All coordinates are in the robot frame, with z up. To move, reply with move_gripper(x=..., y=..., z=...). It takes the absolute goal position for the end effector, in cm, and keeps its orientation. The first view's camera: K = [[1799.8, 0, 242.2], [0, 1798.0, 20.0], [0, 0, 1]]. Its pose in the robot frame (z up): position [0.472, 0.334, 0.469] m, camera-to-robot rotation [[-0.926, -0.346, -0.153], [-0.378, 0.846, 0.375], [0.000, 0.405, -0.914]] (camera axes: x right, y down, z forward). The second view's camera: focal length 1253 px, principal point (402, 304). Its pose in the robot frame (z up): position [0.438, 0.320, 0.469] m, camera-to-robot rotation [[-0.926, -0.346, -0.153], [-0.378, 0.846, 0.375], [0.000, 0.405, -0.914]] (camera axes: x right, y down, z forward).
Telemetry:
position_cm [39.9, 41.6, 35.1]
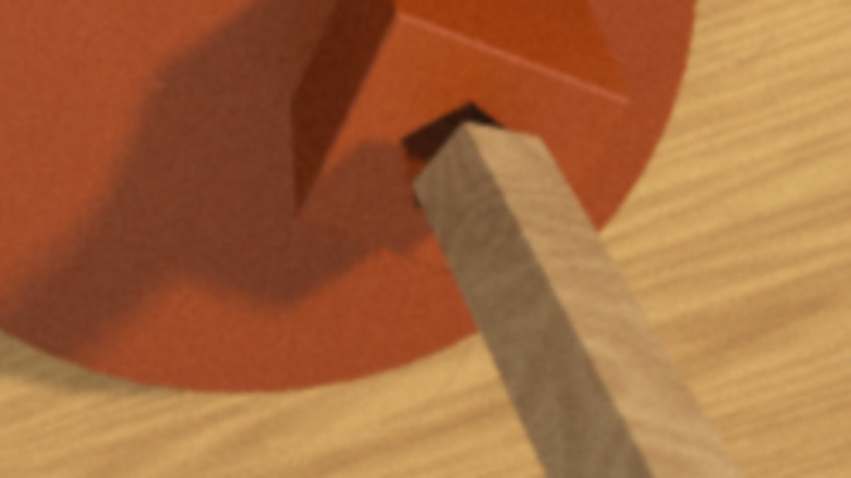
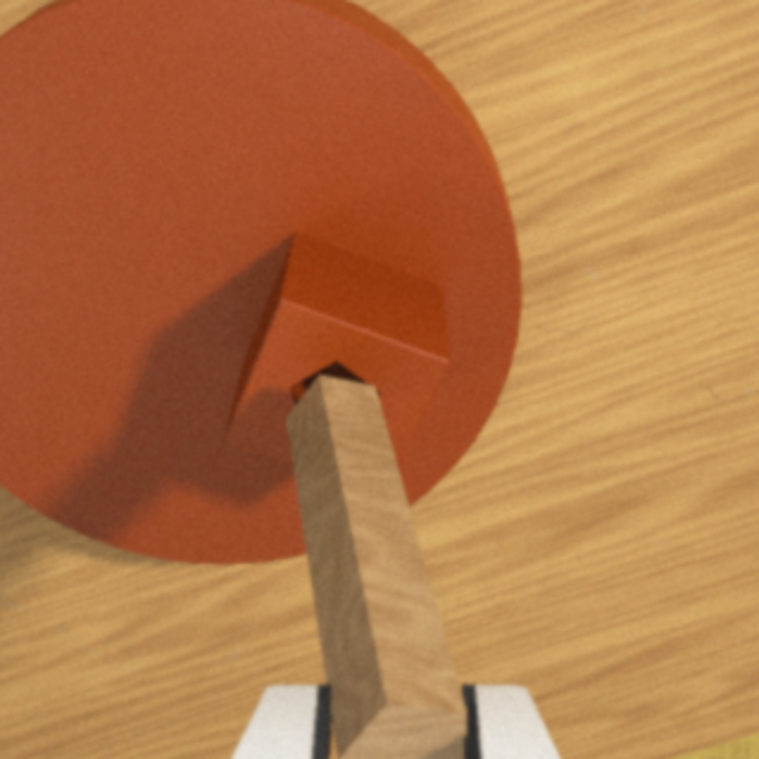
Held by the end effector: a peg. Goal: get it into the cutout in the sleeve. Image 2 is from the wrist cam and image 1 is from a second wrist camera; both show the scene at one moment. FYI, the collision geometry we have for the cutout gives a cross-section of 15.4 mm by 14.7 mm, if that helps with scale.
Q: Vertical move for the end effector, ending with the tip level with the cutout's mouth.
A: move_gripper(x=39.9, y=41.6, z=34.1)
